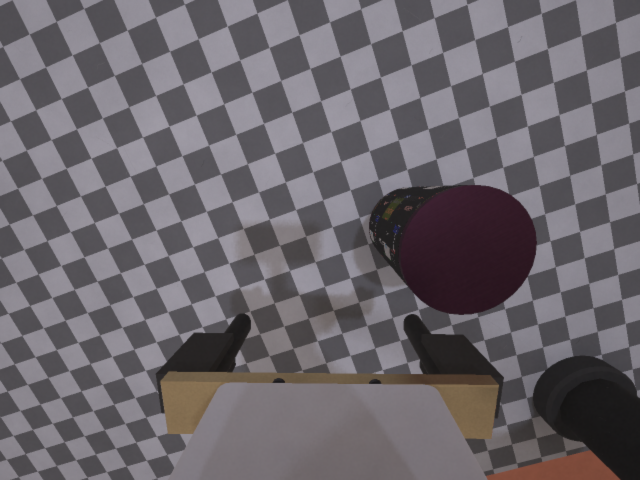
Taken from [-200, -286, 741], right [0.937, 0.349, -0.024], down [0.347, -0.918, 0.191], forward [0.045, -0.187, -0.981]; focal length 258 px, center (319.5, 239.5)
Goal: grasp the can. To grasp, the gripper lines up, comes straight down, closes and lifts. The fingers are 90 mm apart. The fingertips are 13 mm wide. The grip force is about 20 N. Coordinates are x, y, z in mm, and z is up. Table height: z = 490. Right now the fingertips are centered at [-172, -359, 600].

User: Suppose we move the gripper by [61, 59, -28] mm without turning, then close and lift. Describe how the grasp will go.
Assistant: It's held firmly, and lifts cleanly.
